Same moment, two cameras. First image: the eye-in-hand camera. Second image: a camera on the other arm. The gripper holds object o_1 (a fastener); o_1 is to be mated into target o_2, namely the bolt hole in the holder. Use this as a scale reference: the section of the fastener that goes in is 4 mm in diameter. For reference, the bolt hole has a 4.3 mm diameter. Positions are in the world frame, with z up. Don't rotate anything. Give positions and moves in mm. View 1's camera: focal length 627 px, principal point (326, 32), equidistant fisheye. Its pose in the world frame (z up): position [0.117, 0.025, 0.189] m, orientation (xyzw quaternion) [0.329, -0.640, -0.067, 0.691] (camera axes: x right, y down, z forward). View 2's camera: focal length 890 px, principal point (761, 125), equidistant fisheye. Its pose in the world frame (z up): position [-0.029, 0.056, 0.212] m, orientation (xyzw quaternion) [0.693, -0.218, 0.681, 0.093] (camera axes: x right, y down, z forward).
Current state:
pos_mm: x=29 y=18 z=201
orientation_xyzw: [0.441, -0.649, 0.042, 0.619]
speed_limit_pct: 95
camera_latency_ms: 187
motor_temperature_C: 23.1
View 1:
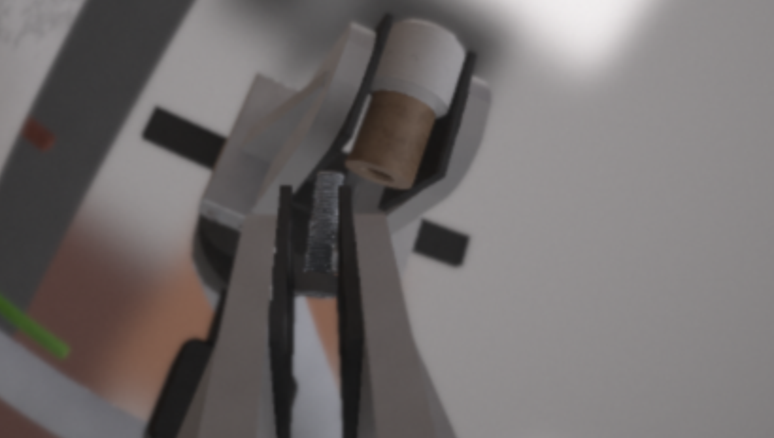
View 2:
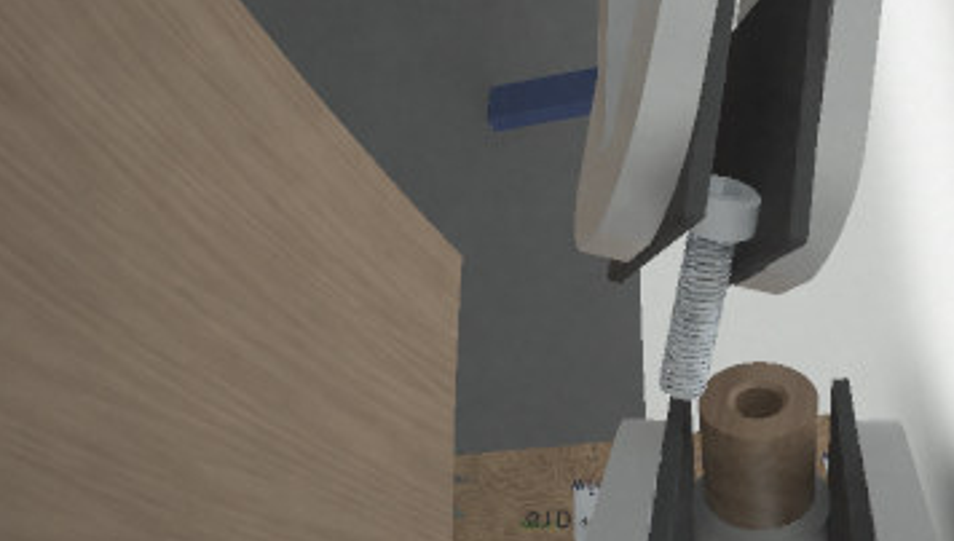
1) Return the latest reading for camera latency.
187 ms
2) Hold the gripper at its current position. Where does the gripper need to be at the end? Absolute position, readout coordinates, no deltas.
x=29 y=18 z=201
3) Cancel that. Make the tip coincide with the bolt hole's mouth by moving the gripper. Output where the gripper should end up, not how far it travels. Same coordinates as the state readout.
x=30 y=14 z=207
